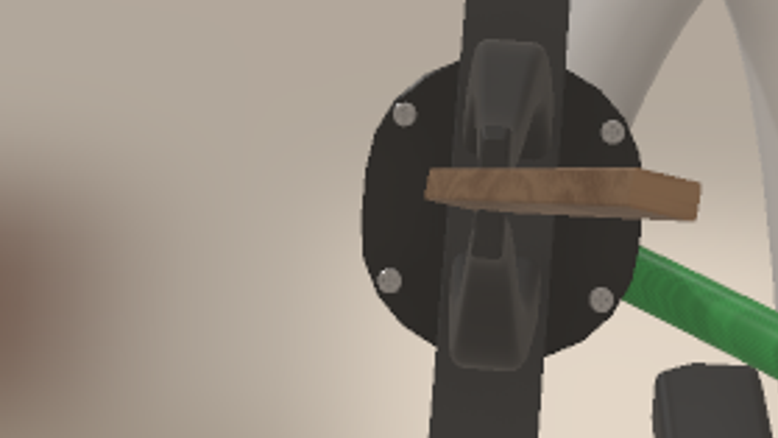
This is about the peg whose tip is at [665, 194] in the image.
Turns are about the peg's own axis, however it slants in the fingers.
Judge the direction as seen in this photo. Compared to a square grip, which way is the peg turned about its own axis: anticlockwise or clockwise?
Clockwise
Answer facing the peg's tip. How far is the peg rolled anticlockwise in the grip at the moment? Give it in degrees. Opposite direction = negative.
-6.9
